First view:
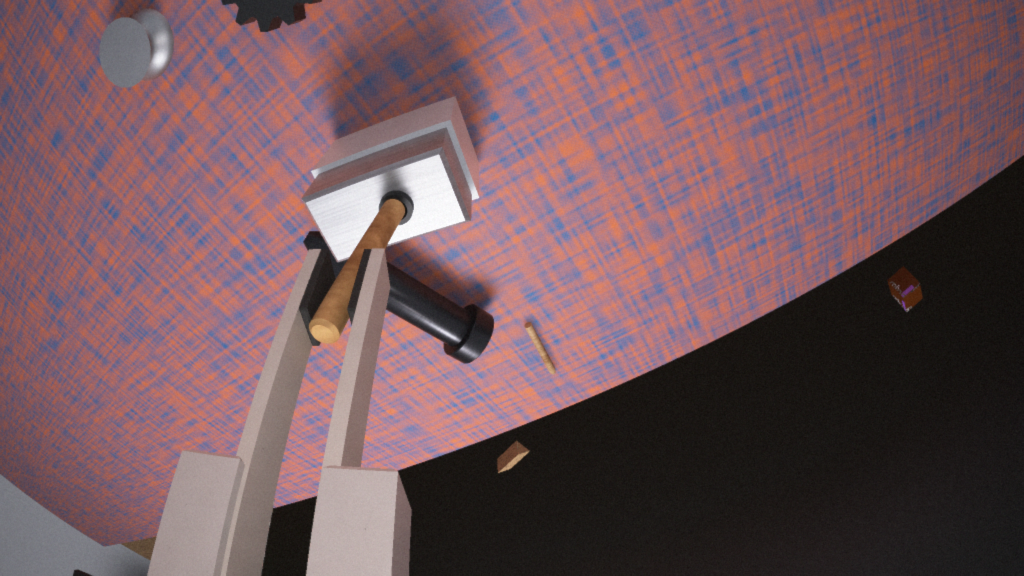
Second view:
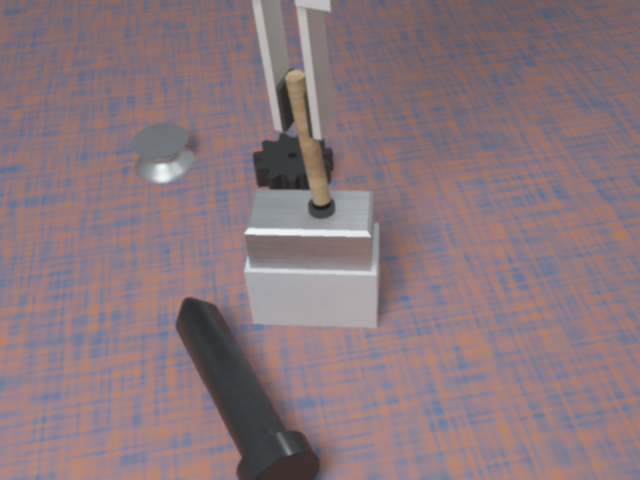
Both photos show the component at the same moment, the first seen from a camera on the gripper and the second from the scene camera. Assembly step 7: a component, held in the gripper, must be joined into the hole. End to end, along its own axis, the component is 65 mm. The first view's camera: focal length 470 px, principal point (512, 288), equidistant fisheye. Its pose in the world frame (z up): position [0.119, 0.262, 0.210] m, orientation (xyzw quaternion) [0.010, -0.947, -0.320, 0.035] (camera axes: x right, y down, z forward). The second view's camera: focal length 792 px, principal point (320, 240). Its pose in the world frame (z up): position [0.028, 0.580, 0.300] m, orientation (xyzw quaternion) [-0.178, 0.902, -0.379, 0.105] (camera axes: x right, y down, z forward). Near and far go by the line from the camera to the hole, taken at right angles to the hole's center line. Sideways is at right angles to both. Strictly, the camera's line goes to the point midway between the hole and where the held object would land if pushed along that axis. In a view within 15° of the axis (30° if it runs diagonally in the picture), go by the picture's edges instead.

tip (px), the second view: (322, 201)
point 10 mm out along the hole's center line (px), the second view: (320, 187)
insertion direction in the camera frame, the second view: [0.05, 0.72, 0.69]
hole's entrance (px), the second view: (321, 204)
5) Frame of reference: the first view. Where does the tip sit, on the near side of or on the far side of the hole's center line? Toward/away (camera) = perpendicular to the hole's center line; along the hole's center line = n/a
near side
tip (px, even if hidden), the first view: (394, 208)
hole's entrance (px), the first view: (395, 210)
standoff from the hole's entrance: 0.5 mm
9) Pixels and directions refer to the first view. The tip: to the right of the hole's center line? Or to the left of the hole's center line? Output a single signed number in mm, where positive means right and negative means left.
-0.5
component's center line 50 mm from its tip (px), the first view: (343, 295)
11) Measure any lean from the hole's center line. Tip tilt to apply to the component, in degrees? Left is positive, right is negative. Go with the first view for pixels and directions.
+7°
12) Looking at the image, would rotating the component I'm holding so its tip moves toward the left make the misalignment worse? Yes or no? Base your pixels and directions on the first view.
No
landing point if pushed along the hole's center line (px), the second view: (322, 202)
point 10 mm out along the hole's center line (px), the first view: (391, 224)
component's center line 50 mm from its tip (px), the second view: (301, 106)
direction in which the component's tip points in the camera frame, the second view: [0.17, 0.75, 0.64]
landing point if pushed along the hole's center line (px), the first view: (395, 207)
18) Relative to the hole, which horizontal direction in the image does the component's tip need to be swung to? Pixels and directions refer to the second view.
Left
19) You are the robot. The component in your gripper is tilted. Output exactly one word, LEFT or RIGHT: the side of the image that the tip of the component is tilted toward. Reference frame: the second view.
RIGHT
